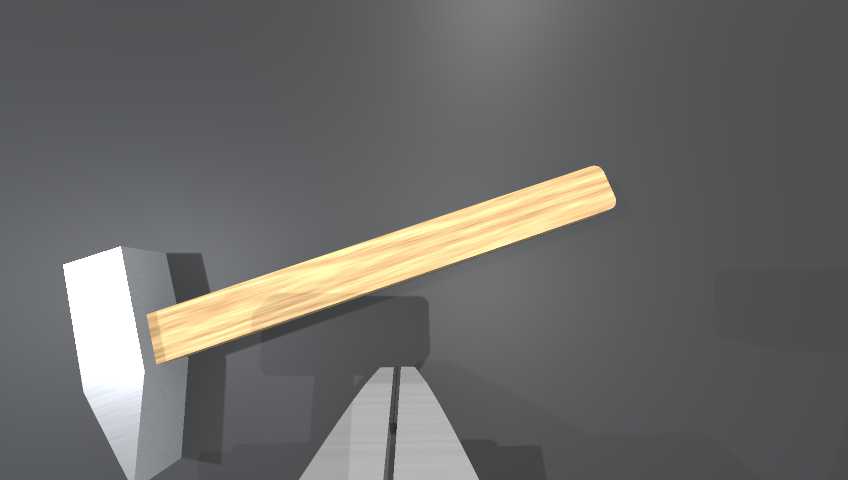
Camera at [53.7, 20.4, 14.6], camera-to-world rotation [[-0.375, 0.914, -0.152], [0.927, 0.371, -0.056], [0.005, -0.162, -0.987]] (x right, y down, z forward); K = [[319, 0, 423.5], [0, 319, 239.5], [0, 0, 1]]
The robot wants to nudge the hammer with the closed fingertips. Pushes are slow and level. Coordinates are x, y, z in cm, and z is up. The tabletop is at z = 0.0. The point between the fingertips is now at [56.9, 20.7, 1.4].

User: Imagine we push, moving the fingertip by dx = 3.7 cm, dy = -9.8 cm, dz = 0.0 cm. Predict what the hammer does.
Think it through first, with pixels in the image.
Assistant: The push goes from [397, 371] to [132, 364].
In the image, it goes mostly left.
The center of mass is at [169, 328]. Projected to the push's height, it's at [163, 329].
The push's line passes below the center of mass.
Pushing left, below the center of mass, turns it clockwise.
Answer: It slides, and turns clockwise by about 25° (seen from above).

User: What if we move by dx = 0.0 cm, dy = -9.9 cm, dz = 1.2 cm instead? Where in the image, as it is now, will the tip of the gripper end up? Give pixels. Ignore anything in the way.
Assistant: [152, 275]
